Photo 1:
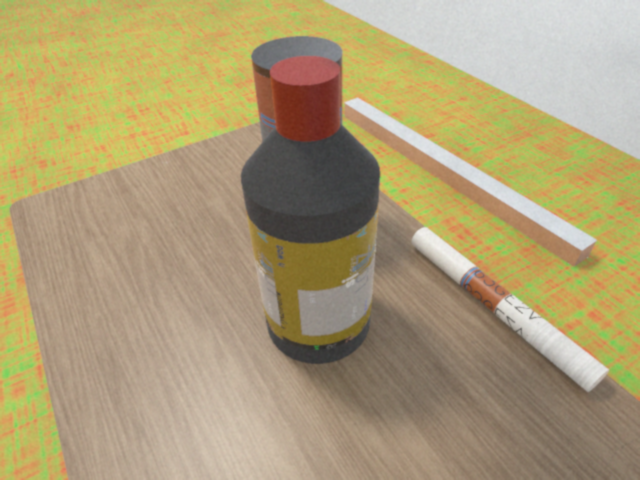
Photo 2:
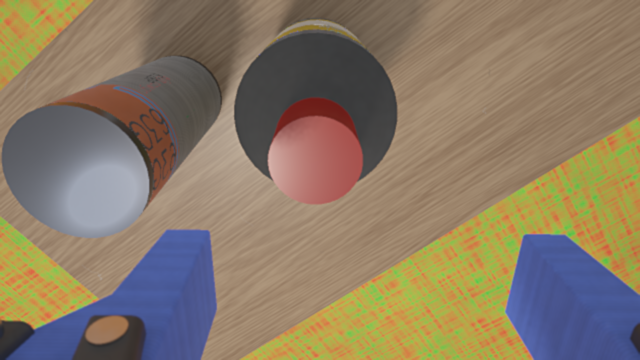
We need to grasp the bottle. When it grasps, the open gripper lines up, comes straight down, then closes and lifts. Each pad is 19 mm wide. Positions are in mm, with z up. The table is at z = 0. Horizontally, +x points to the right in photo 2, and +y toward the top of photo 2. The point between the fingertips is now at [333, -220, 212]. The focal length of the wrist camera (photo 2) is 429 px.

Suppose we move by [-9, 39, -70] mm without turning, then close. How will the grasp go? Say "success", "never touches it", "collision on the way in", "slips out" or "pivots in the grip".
never touches it
